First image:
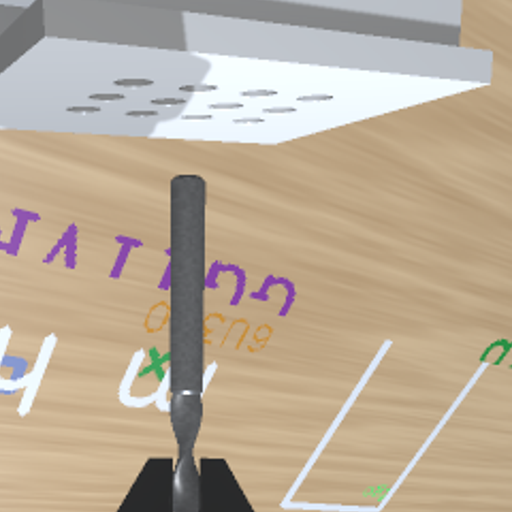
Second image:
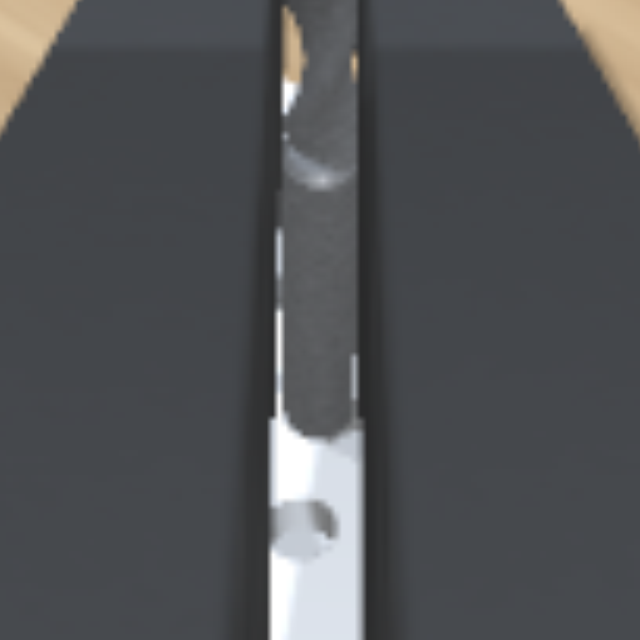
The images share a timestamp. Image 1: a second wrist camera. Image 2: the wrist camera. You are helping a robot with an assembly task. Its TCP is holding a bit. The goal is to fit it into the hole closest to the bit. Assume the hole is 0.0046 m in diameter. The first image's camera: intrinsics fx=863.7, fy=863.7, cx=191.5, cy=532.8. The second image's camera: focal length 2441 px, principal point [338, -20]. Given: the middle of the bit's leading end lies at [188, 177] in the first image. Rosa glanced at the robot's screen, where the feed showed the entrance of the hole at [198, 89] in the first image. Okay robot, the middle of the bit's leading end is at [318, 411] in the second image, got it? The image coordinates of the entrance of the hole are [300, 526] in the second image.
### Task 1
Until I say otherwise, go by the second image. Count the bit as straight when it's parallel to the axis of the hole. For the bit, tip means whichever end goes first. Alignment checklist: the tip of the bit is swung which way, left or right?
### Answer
left
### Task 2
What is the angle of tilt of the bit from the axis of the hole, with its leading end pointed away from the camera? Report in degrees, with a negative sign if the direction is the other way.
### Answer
6.6
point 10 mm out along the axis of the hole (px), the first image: [199, 177]
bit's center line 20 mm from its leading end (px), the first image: [186, 340]
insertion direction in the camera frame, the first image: [-0.02, -0.96, -0.28]
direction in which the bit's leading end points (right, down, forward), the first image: [0.01, -0.99, -0.17]
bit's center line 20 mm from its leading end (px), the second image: [320, 224]
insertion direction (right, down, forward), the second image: [0.02, 0.73, 0.69]
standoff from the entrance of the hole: 9.8 mm
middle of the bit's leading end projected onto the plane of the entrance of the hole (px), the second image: [322, 505]
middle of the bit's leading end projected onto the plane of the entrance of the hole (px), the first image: [186, 92]
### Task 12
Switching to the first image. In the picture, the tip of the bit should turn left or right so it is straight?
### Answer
left
